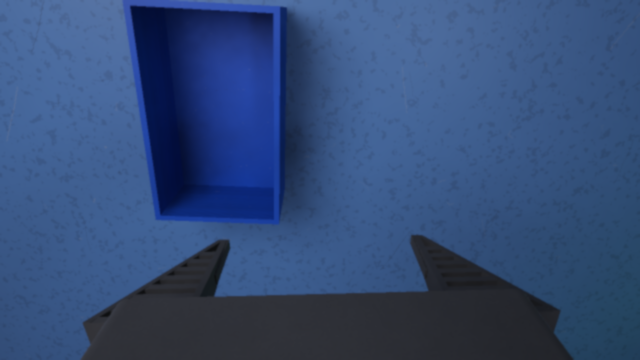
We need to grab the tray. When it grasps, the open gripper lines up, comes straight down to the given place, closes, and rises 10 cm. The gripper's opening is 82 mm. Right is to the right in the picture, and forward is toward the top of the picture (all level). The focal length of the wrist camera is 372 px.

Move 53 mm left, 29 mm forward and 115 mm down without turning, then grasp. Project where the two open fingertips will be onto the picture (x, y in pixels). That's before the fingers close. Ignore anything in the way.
(184, 116) and (301, 113)

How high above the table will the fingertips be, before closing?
53 mm

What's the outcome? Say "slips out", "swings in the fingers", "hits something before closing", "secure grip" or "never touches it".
secure grip
